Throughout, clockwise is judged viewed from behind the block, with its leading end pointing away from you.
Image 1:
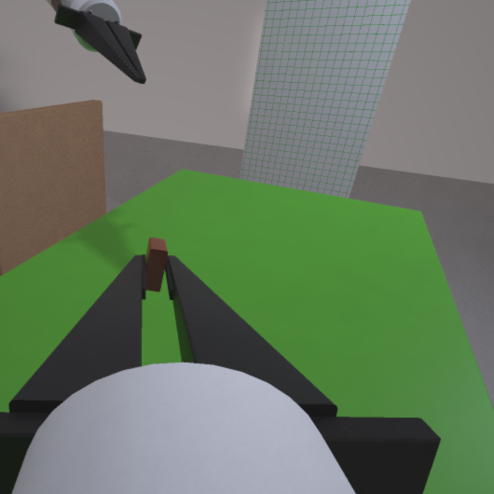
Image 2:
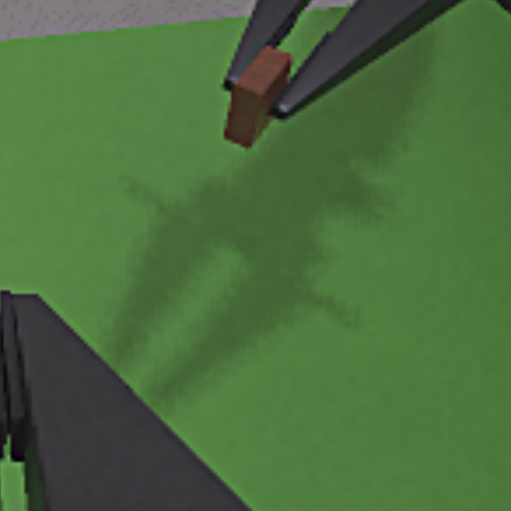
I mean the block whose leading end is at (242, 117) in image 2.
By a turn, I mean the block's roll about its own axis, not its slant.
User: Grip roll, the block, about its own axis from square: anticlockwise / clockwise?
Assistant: Clockwise
